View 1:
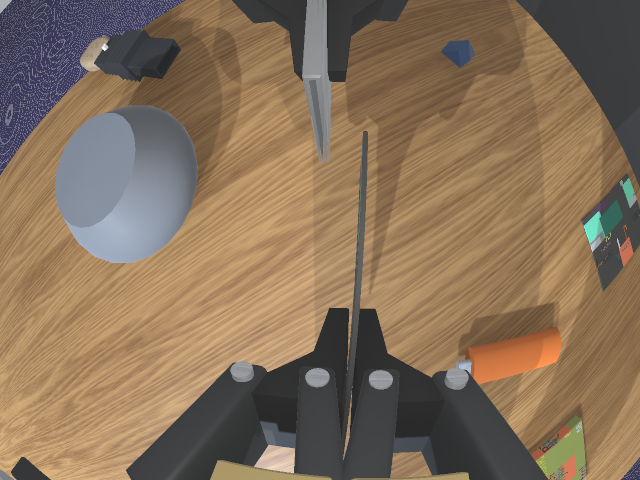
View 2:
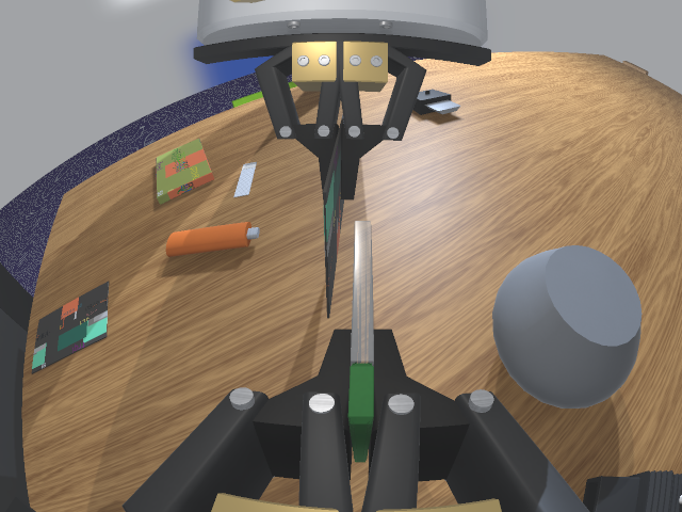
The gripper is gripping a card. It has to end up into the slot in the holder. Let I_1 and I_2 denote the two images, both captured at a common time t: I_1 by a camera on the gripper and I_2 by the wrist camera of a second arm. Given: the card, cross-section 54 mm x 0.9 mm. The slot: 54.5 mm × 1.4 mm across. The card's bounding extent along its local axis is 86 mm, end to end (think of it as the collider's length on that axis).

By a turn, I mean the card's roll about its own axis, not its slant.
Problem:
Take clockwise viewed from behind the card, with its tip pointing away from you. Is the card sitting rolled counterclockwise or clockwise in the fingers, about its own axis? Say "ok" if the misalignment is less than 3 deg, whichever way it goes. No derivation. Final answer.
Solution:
ok

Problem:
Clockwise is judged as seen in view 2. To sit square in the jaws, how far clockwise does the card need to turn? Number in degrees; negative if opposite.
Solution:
0

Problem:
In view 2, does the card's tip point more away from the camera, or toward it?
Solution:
Toward
